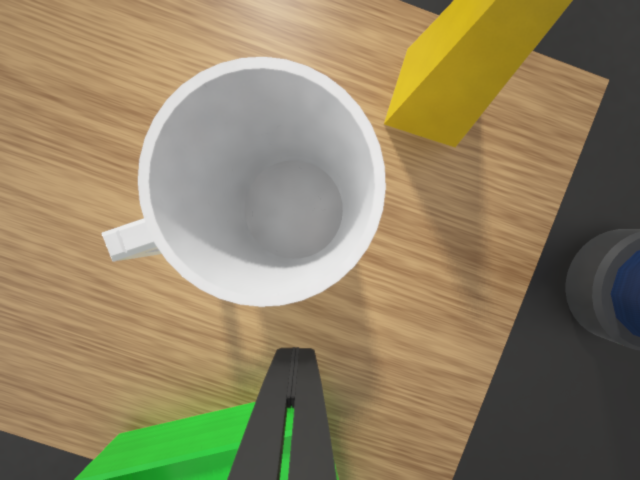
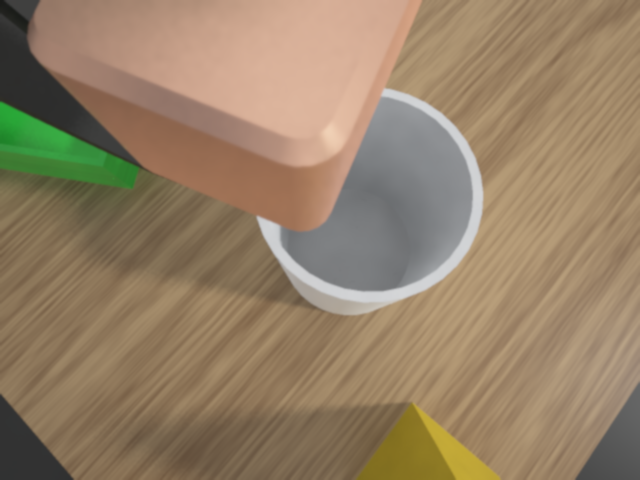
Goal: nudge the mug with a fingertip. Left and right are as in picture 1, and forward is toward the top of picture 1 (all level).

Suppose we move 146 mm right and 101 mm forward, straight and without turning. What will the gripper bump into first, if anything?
Nothing

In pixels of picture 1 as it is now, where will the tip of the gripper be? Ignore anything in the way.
(590, 151)

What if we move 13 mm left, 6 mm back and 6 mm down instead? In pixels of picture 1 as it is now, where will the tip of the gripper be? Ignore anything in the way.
(272, 357)

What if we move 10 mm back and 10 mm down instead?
(298, 359)

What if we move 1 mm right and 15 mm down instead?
(300, 338)

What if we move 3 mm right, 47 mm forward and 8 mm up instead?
(299, 263)
